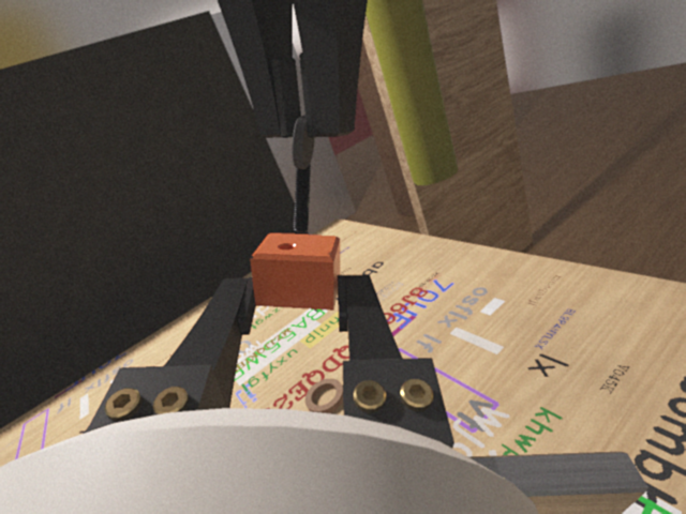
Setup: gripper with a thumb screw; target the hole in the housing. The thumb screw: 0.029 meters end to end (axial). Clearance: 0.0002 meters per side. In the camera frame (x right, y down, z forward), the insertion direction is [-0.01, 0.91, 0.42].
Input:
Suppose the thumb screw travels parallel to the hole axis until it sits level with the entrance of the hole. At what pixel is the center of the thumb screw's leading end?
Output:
[301, 246]
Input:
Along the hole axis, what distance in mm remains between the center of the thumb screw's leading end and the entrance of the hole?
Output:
5.2 mm
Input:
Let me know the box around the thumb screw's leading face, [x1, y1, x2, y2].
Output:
[293, 226, 308, 232]
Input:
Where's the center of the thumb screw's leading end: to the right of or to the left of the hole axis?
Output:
right
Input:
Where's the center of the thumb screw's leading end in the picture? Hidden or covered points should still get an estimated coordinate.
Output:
[301, 229]
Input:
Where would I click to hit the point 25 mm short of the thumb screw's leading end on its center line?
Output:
[304, 134]
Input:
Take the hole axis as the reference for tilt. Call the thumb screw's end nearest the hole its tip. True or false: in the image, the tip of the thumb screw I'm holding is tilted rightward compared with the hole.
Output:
False
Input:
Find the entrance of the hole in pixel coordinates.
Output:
[287, 246]
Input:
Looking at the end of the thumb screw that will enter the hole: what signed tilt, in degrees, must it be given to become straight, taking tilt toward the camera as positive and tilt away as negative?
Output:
3°
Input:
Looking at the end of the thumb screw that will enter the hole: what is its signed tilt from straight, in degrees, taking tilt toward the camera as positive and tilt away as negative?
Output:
-3°
